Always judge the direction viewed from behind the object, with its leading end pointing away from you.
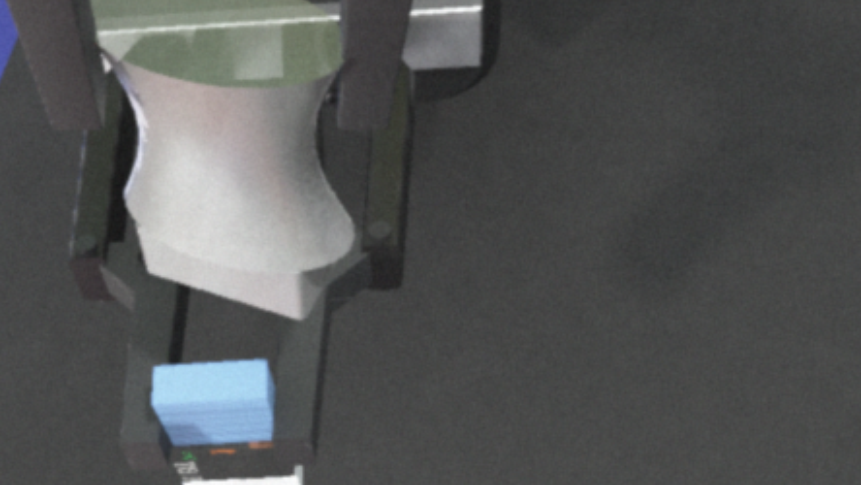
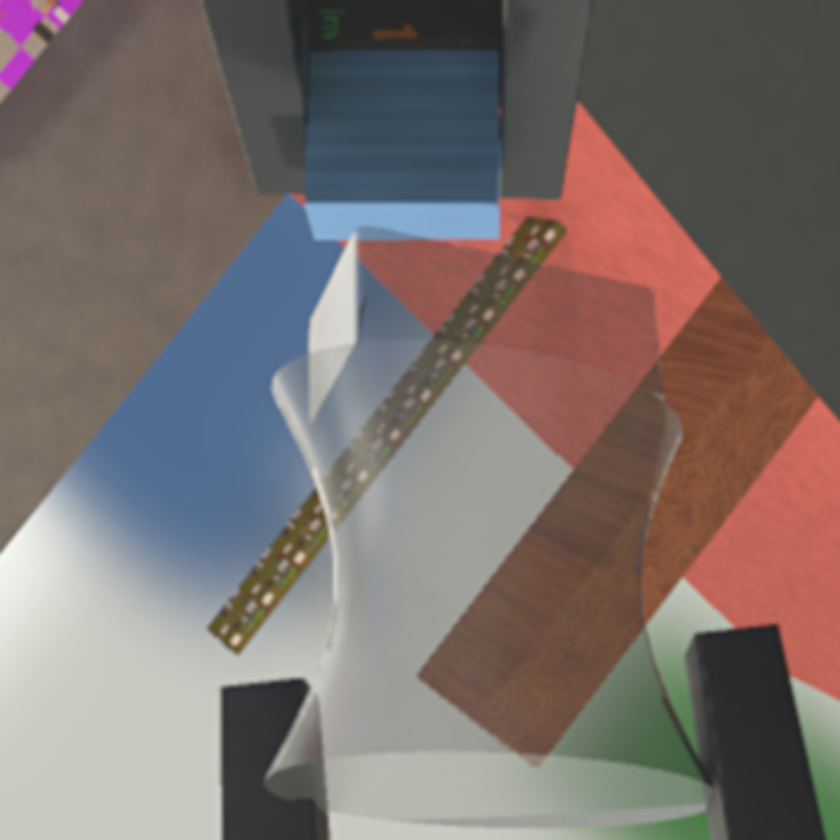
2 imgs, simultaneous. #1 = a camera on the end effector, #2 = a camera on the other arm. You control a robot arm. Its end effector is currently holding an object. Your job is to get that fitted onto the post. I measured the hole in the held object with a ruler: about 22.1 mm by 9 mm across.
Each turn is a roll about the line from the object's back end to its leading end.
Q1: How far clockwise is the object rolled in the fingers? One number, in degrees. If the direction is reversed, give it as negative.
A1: +25

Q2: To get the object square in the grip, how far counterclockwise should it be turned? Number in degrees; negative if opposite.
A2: +25
